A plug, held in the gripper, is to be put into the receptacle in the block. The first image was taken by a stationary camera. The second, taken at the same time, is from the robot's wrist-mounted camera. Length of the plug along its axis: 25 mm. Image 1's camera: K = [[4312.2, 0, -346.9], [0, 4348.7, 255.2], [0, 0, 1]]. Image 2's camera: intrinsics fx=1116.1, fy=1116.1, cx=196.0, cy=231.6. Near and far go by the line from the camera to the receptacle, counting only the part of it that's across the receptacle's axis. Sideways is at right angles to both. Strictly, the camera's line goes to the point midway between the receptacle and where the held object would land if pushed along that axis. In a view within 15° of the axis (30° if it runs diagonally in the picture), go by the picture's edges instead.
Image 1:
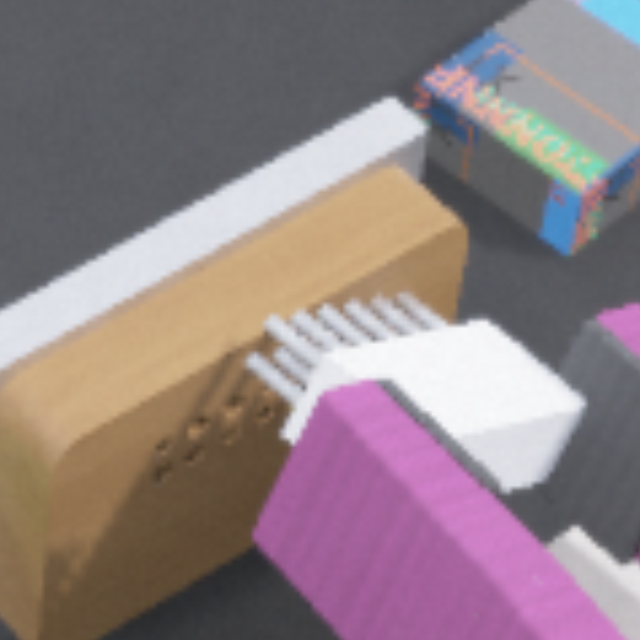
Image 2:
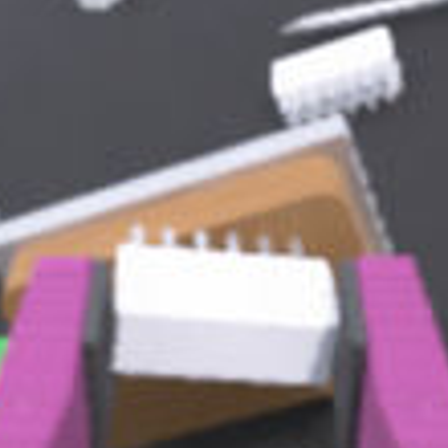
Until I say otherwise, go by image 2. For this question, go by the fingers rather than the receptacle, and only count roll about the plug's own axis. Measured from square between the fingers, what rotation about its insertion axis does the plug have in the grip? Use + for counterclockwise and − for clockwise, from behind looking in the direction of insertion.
-8°
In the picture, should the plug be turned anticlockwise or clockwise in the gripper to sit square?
anticlockwise
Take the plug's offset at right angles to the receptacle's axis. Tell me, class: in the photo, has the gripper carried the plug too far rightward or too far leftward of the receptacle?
It has carried it too far rightward.
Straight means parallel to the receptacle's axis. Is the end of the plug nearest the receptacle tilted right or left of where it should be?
left
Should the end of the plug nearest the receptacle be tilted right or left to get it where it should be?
right
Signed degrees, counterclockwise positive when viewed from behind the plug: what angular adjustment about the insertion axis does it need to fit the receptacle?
+29
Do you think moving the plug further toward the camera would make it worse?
Yes
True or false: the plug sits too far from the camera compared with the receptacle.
False
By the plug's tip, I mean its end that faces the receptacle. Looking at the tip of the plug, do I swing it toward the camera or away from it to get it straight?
Toward
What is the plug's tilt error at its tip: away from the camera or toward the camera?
The tip is off by 2° away from the camera.
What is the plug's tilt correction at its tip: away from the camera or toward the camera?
The tip needs 2° toward the camera.
